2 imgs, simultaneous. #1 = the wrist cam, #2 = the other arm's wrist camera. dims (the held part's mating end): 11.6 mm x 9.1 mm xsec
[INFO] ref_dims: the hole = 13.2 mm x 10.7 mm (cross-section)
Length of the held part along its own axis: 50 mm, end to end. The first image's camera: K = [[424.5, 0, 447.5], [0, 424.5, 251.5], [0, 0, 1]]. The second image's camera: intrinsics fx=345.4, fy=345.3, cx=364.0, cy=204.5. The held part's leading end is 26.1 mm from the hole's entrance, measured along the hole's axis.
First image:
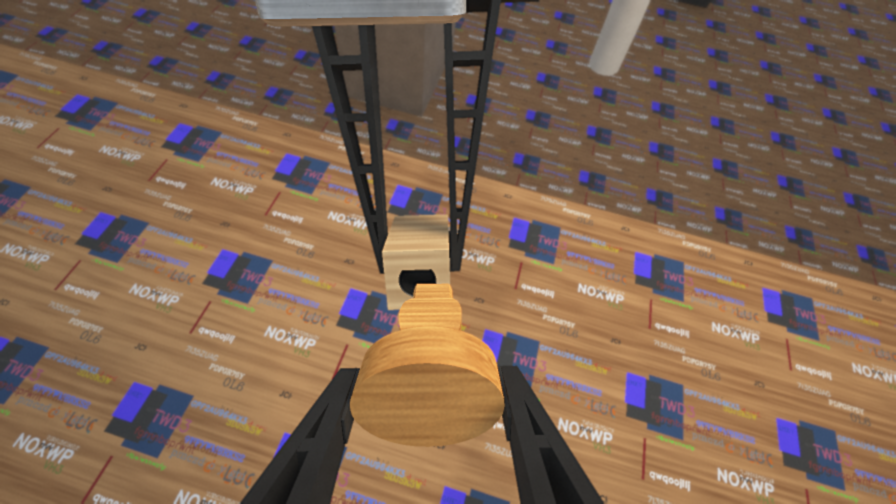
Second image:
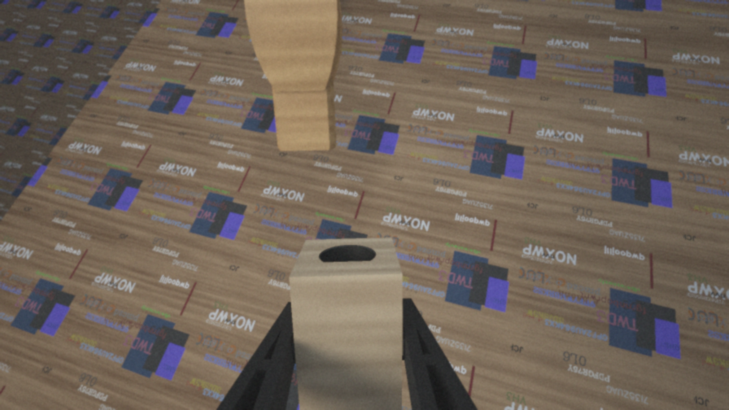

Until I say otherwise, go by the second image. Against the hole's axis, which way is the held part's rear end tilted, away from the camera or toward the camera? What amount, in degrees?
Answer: Toward, 3°
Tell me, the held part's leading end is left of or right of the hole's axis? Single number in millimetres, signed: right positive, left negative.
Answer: -8
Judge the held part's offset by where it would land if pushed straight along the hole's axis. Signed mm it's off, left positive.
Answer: 8 mm
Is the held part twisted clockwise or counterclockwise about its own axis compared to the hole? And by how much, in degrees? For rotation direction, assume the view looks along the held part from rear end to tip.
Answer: Clockwise, 1°
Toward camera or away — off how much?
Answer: 8 mm toward the camera.
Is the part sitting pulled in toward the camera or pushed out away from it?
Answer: Pulled in toward the camera, 8 mm.
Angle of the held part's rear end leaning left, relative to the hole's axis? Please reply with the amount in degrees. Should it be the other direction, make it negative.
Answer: 0
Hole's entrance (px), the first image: (417, 280)
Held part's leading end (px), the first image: (433, 293)
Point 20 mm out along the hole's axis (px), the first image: (413, 308)
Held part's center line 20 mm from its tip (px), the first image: (431, 327)
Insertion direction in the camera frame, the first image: [-0.01, -0.39, 0.92]
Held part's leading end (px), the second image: (307, 148)
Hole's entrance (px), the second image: (347, 254)
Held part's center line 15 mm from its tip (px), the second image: (302, 67)
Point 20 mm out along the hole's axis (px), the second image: (344, 172)
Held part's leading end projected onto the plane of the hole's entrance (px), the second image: (315, 270)
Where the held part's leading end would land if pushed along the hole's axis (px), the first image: (435, 258)
